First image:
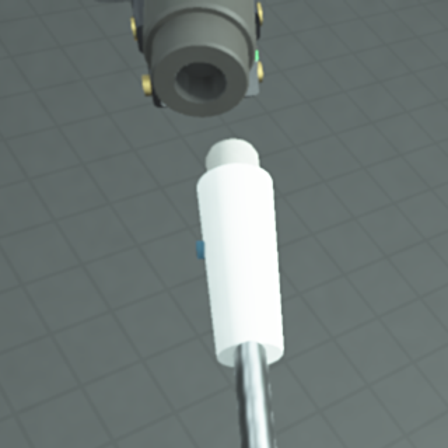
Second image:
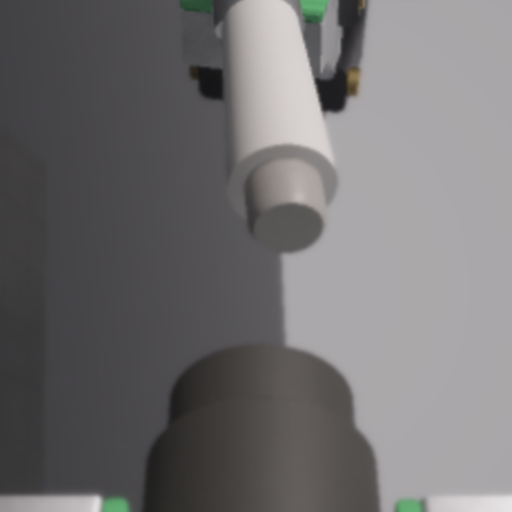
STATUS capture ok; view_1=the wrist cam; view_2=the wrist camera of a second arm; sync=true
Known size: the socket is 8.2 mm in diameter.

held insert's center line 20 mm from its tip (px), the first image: [242, 271]
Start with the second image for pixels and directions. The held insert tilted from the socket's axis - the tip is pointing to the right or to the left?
right
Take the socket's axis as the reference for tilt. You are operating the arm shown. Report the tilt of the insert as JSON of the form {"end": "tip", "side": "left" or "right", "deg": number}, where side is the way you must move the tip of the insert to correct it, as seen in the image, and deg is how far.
{"end": "tip", "side": "left", "deg": 5}
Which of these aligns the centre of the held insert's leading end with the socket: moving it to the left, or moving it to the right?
left
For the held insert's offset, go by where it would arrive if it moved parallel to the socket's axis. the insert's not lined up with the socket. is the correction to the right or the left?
to the left
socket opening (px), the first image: [200, 83]
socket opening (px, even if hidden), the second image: [261, 403]
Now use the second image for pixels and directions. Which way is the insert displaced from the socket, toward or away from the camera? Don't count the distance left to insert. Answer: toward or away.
toward
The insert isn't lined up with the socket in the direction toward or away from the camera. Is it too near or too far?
Too near
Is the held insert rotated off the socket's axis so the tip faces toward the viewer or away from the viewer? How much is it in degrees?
2° away
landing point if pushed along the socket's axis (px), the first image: [228, 69]
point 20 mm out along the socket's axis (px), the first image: [202, 179]
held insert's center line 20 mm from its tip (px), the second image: [270, 97]
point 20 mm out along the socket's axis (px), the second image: [261, 247]
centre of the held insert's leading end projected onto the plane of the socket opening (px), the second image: [292, 367]
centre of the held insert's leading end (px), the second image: [288, 228]
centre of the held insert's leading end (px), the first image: [231, 153]
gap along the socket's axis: 17 mm
